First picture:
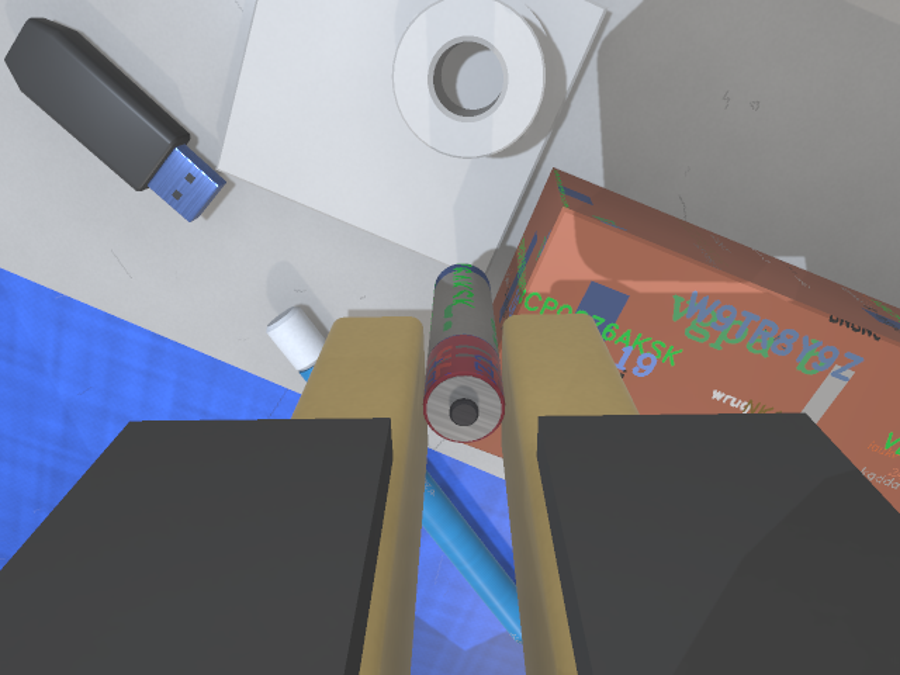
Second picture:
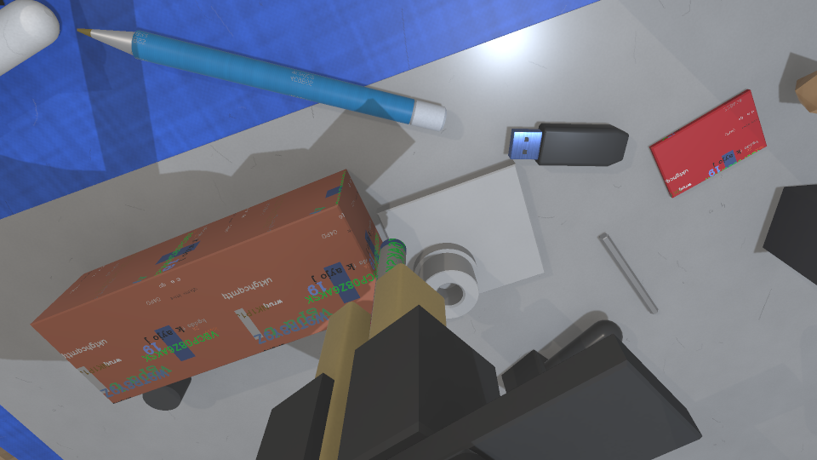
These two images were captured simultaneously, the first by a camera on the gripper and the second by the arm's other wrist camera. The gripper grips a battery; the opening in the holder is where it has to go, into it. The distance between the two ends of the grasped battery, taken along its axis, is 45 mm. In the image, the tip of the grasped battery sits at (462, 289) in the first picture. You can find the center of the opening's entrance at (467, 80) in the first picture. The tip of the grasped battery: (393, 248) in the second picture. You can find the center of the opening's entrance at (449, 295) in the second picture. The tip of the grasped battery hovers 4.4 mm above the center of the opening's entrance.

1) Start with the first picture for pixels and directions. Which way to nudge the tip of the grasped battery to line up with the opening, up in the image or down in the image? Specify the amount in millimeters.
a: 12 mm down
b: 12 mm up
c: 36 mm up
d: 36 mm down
c

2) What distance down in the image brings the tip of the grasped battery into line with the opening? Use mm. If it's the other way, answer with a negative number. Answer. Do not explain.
-36

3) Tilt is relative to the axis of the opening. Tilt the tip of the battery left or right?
Right
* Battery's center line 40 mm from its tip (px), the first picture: (463, 394)
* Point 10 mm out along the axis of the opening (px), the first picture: (463, 84)
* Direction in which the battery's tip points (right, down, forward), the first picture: [0.01, -0.41, 0.91]
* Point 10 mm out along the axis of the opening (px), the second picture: (452, 310)
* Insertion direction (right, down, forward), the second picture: [-0.05, -0.48, 0.88]
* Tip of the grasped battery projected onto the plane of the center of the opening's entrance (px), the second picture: (393, 243)
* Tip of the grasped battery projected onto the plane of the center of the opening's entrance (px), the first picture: (464, 281)

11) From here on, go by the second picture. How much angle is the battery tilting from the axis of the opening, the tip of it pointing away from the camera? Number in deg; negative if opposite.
-3.1

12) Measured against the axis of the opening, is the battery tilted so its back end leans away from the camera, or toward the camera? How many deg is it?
Away, 3.1°
